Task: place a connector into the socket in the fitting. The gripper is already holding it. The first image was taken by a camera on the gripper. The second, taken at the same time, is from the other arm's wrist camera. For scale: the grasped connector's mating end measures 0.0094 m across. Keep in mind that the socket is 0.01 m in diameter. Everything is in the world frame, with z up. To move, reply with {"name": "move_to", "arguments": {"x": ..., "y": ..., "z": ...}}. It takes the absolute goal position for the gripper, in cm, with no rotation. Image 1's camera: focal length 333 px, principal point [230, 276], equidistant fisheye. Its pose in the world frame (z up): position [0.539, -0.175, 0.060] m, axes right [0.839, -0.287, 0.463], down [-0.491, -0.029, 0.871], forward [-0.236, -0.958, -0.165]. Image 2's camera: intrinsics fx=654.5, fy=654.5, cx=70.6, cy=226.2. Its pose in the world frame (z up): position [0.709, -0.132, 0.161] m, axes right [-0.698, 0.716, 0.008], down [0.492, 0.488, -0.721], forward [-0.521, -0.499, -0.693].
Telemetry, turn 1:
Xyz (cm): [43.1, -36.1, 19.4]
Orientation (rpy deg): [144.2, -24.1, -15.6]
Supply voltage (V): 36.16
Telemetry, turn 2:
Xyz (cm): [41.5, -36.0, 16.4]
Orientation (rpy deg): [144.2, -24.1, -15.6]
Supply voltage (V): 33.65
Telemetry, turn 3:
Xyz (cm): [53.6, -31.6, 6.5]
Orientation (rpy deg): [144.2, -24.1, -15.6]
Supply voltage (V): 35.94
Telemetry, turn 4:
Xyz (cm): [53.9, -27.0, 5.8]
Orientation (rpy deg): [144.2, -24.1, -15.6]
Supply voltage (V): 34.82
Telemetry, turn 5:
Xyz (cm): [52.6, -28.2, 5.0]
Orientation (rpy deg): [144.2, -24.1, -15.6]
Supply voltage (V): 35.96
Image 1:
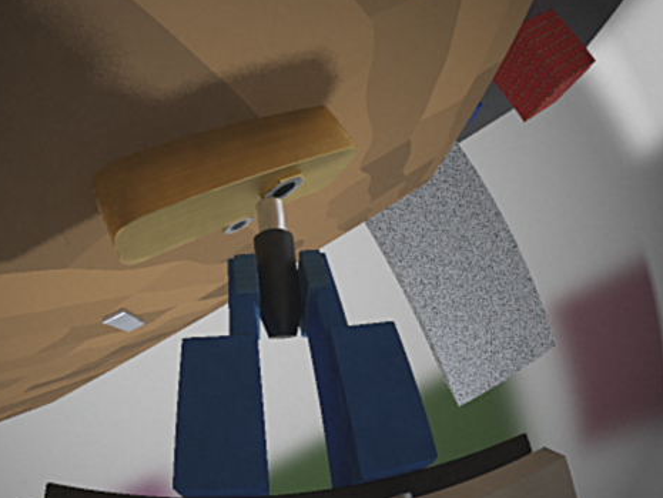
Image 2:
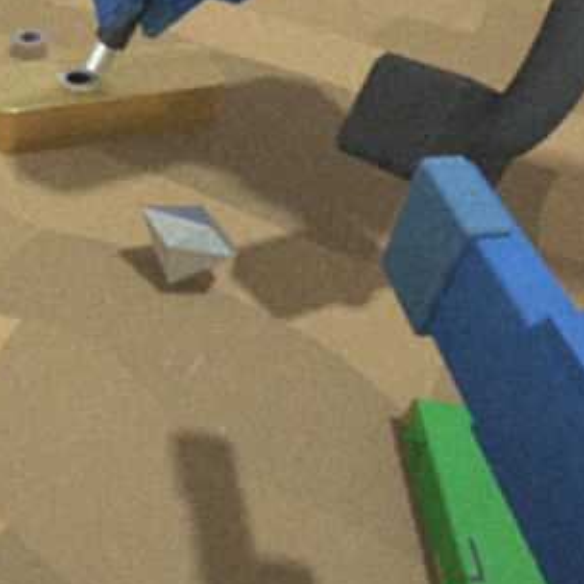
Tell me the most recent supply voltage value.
35.96 V
